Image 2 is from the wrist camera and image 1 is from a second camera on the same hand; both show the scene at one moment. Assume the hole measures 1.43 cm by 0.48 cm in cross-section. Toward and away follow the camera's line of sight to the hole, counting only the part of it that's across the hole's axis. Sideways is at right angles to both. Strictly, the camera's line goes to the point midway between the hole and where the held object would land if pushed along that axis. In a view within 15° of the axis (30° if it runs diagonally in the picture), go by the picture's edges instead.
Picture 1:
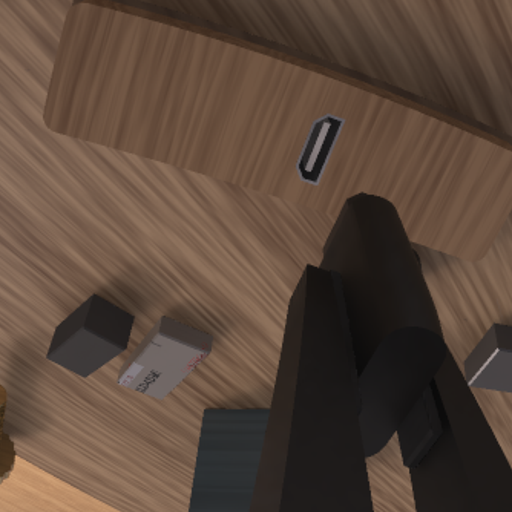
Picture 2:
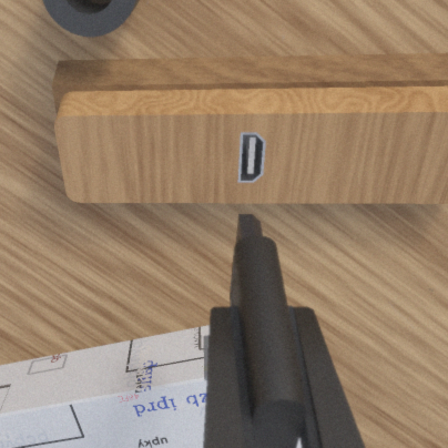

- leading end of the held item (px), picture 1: [346, 228]
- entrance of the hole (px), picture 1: [317, 148]
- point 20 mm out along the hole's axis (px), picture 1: [330, 185]
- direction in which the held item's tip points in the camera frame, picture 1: [0.04, -0.53, 0.84]
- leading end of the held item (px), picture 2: [247, 237]
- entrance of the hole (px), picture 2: [251, 158]
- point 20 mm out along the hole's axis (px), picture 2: [257, 215]
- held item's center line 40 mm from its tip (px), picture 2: [273, 418]
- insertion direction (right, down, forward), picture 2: [0.07, -0.66, 0.75]
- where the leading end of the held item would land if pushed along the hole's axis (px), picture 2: [240, 148]
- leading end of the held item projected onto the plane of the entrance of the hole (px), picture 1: [325, 165]
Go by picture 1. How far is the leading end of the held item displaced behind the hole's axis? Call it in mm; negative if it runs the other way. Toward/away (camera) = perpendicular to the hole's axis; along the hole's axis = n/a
+4.0
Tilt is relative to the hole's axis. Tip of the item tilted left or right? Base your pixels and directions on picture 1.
Right
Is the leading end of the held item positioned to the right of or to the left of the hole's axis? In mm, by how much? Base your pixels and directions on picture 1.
right, 0.4 mm
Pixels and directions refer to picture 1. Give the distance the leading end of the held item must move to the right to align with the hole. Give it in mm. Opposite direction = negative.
-0.4
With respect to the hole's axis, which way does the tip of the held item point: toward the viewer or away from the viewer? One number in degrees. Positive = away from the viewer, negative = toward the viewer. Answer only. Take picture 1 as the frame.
+2
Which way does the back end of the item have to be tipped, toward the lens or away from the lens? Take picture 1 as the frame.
Away from the lens
